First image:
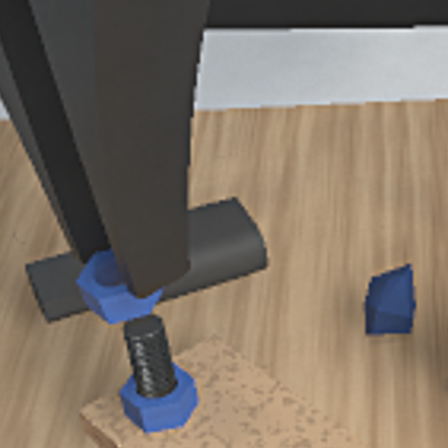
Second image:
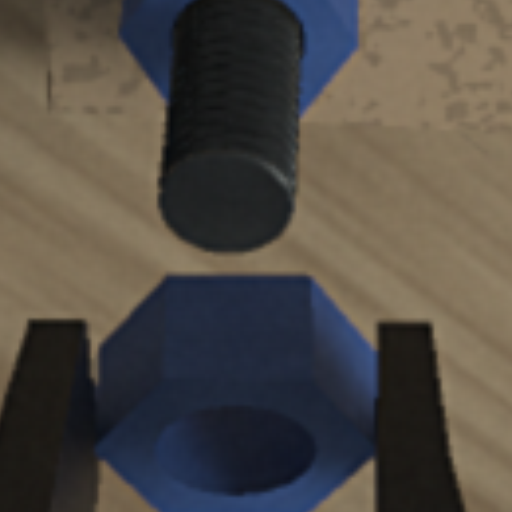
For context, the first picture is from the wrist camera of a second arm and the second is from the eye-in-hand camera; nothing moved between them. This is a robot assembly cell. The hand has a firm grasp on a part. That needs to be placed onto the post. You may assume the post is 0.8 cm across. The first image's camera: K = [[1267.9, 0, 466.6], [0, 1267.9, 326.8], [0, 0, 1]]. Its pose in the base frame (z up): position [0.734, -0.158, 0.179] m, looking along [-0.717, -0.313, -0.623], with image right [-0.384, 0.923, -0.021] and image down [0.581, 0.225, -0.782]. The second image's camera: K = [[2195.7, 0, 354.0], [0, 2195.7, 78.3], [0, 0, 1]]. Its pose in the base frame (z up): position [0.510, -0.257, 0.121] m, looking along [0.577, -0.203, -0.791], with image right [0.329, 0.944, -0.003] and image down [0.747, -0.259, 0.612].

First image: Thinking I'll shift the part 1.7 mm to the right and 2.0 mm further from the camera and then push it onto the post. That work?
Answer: No. Tilt the part's tail end 7.3° to the right and 6.1° further from the camera, pivoting on its leading end. Then make that move, and guide it straight on.
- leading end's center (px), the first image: (127, 297)
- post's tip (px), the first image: (142, 324)
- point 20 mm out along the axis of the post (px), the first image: (123, 238)
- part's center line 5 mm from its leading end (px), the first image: (119, 278)
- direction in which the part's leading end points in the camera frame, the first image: [0.11, 0.68, 0.72]
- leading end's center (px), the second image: (237, 344)
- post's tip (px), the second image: (226, 206)
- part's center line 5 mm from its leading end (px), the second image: (236, 422)
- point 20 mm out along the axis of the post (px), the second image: (206, 476)
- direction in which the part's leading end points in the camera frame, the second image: [-0.03, -0.73, 0.68]
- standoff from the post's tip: 8.4 mm
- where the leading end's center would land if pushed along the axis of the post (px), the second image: (243, 238)
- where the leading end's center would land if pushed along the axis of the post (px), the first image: (135, 332)
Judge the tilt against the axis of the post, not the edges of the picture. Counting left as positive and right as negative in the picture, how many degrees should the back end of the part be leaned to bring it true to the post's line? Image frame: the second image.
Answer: 2.5°
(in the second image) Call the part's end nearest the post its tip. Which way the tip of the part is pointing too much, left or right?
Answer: It points too much to the left.
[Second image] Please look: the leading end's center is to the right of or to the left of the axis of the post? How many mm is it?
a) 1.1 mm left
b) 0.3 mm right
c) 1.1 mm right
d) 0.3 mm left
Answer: c
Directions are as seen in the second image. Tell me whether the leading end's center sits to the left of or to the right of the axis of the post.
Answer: right
